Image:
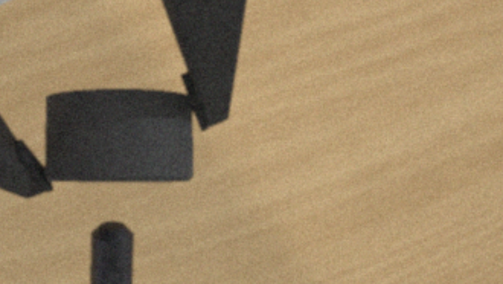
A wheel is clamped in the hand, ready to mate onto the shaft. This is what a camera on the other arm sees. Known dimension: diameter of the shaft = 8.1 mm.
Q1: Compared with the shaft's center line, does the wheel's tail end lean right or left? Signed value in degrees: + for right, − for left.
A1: -1.1
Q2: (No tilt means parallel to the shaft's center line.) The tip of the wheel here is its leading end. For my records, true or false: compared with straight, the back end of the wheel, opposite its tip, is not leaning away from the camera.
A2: False
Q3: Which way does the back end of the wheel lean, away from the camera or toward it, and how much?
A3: Away from the camera, 18.5 degrees.
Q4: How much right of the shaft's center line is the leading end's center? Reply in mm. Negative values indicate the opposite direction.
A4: +1
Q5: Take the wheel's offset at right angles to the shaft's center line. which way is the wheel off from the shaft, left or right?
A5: right
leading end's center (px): x=119, y=181
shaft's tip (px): x=112, y=225
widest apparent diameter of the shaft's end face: 25 px
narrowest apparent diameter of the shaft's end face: 9 px
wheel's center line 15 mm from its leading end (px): x=119, y=99
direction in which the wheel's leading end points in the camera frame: [0.00, 1.00, -0.07]
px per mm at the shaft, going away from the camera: 2.0
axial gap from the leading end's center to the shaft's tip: 8 mm
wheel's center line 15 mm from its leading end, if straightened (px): x=120, y=100
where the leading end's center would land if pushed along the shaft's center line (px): x=118, y=224
